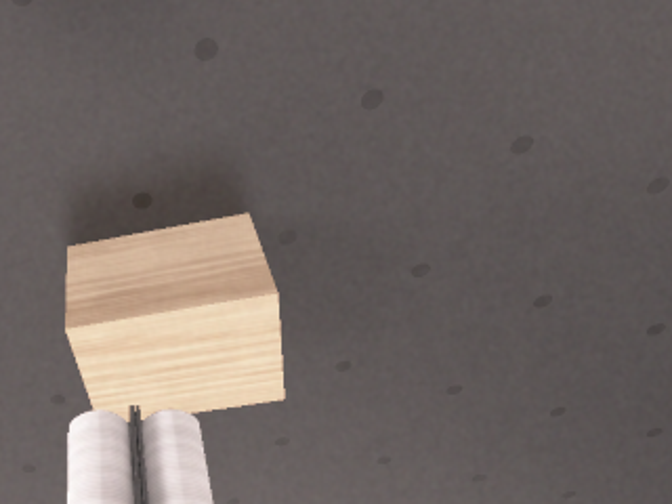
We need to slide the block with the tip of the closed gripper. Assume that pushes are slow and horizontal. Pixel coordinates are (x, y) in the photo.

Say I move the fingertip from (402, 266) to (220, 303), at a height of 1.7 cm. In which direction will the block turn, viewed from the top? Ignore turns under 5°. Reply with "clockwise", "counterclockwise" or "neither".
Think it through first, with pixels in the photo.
In the photo, it goes mostly left.
The center of mass is at (173, 321). Projected to the push's height, it's at (172, 313).
The push's line passes through the center of mass.
Pushing left, through the center of mass, slides it with almost no turn.
Answer: neither
